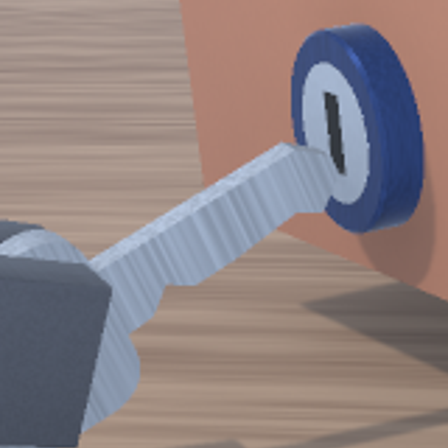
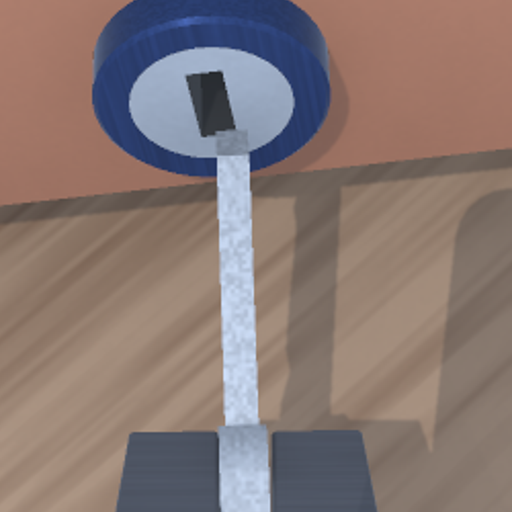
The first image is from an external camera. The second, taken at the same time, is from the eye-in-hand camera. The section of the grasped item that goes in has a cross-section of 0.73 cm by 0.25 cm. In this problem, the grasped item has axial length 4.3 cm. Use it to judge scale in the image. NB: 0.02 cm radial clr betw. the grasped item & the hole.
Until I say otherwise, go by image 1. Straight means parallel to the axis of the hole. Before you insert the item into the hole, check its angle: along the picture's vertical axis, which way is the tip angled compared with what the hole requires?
Up
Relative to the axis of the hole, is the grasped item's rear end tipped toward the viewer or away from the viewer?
Away
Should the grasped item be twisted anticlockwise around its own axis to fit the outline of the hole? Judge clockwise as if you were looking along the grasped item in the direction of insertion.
Yes
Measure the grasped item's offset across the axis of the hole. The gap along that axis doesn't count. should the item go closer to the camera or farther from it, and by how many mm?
farther from the camera, 1 mm
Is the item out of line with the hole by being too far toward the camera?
Yes
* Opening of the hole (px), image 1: [335, 133]
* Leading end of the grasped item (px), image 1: [329, 161]
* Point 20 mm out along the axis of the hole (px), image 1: [135, 171]
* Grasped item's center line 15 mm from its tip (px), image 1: [195, 244]
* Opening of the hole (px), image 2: [211, 104]
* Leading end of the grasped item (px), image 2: [231, 134]
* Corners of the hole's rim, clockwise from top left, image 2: [184, 74], [222, 70], [237, 133], [201, 137]
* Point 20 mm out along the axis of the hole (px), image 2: [213, 308]
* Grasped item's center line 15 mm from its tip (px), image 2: [237, 314]
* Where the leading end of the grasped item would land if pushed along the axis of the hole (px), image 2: [231, 120]
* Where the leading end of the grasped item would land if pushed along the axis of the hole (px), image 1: [343, 159]
